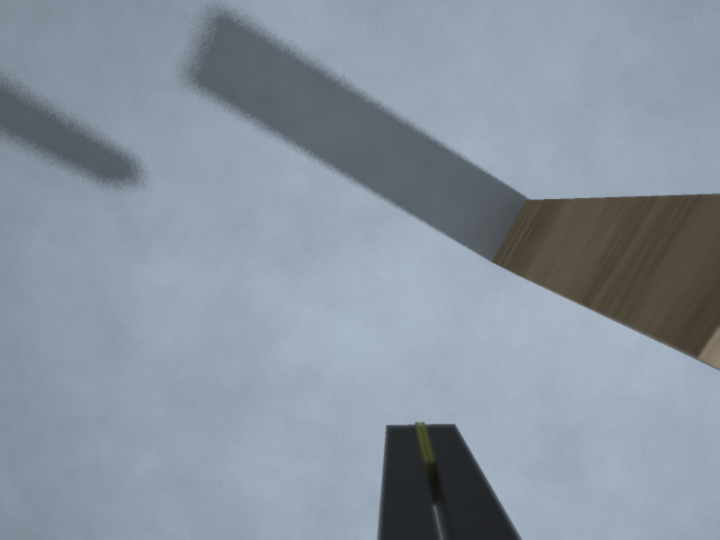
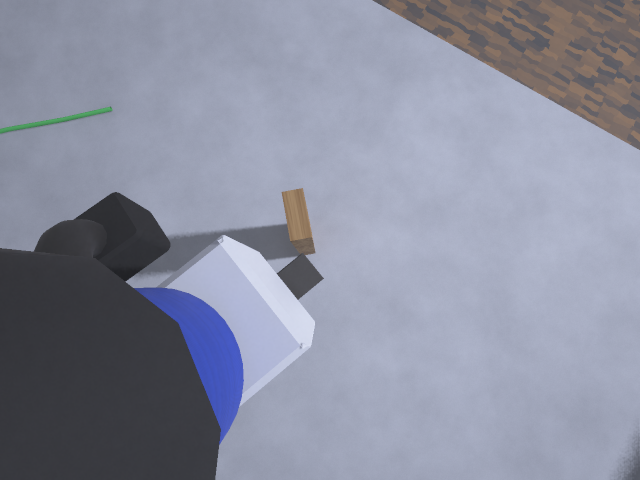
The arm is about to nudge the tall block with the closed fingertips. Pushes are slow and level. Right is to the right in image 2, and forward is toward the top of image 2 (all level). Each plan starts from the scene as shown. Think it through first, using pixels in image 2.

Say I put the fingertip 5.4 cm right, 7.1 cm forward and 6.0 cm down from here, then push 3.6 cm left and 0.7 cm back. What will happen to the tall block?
Center of mass: (302, 228)
Path: (338, 225) to (295, 233)
The push is 4.4 cm up, and the edge of the base is 0.7 cm past the center of mass.
Tipping takes table friction over about 0.2, and most tables have more.
Answer: It starts to tip over.

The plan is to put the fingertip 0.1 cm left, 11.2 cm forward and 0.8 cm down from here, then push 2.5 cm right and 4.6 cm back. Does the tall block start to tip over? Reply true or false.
Center of mass: (302, 228)
Path: (264, 156) to (299, 220)
The push is 9.6 cm up, and the edge of the base is 1.6 cm past the center of mass.
Tipping takes table friction over about 0.2, and most tables have more.
Answer: true
